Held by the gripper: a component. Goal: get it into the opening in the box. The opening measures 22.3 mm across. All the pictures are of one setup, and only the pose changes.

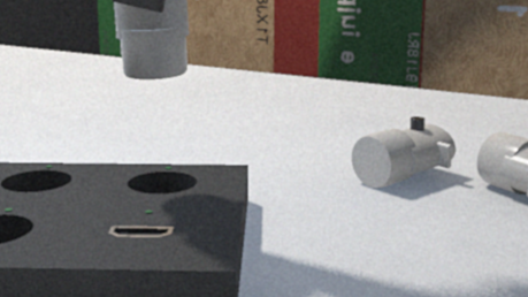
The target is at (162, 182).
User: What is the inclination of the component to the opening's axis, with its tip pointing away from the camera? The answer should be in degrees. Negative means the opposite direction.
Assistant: 1
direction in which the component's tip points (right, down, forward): [0.04, 0.96, 0.26]
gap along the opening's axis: 35 mm

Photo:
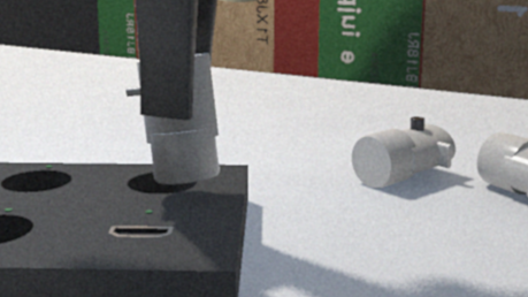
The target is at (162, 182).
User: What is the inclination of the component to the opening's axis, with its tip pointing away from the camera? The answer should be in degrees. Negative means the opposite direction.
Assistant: -8
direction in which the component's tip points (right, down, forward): [0.11, 0.99, 0.12]
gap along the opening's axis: 7 mm
